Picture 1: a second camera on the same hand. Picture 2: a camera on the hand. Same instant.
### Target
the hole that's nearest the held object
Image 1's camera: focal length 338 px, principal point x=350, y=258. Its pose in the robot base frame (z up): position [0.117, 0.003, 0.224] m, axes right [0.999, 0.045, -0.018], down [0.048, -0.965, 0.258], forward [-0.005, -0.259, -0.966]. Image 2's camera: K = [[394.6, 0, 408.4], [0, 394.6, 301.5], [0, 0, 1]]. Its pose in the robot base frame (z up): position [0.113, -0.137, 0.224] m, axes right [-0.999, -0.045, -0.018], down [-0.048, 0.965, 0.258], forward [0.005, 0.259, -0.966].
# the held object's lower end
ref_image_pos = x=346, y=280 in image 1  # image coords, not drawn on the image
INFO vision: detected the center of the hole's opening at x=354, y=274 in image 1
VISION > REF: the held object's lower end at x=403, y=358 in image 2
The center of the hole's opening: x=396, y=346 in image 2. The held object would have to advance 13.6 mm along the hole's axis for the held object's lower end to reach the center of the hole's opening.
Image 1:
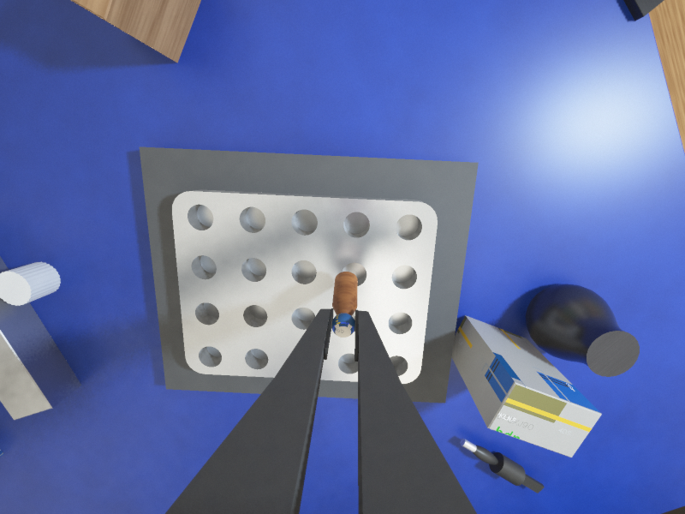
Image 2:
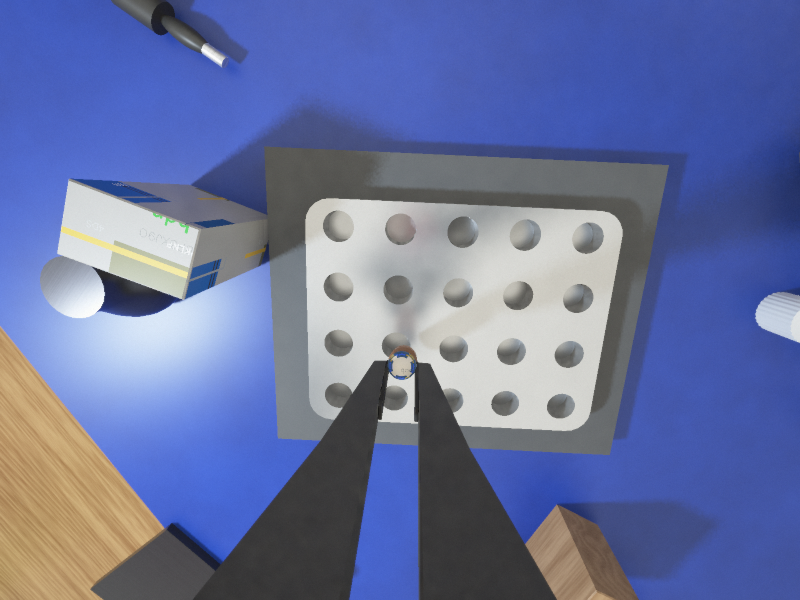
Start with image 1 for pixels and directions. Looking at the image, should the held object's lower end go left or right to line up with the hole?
Right
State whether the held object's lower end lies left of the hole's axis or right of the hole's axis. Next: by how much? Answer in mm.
Left, 4 mm
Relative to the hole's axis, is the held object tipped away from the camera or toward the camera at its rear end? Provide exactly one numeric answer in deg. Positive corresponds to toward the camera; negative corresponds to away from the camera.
-18.4
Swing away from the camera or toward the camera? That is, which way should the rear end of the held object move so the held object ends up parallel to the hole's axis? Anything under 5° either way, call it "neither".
Toward
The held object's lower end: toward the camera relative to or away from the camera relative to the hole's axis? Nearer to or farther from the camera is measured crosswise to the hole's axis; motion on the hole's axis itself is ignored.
Toward
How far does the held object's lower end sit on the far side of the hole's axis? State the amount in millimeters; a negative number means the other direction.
-1
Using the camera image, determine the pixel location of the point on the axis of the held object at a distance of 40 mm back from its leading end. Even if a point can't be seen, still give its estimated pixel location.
x=343, y=331
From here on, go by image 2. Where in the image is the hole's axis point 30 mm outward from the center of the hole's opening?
x=392, y=370
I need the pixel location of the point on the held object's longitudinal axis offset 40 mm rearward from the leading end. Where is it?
x=401, y=366
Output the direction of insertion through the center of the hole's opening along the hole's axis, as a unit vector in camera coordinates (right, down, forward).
[0.02, -0.26, 0.97]
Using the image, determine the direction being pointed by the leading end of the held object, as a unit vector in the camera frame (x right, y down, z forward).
[0.01, 0.06, 1.00]
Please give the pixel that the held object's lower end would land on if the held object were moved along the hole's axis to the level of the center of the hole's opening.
x=404, y=348
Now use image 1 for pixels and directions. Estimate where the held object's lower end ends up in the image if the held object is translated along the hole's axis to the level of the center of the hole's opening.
x=346, y=273
